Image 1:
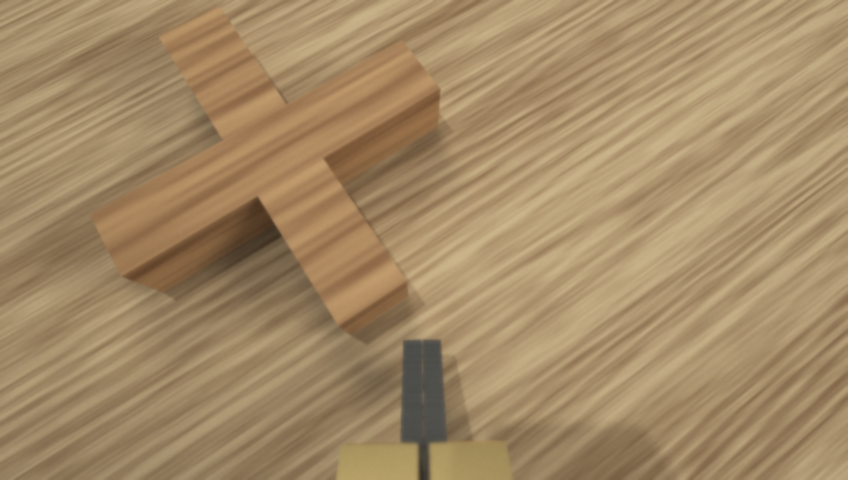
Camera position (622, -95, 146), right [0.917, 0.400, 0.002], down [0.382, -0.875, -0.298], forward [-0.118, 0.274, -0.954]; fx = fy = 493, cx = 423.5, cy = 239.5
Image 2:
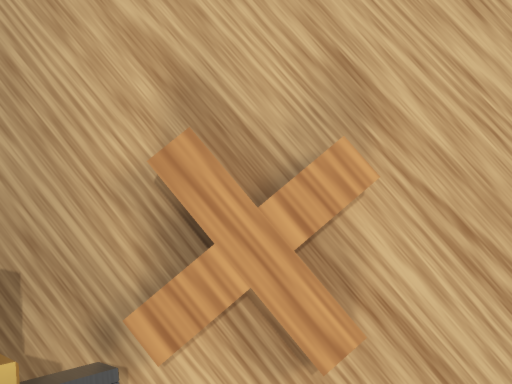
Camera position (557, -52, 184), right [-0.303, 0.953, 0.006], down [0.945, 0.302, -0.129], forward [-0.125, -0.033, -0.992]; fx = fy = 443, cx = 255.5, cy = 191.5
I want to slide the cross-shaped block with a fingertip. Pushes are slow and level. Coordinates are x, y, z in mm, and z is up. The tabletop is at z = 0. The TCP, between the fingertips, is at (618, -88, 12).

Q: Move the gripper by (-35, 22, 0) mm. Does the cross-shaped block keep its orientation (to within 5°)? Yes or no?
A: Yes
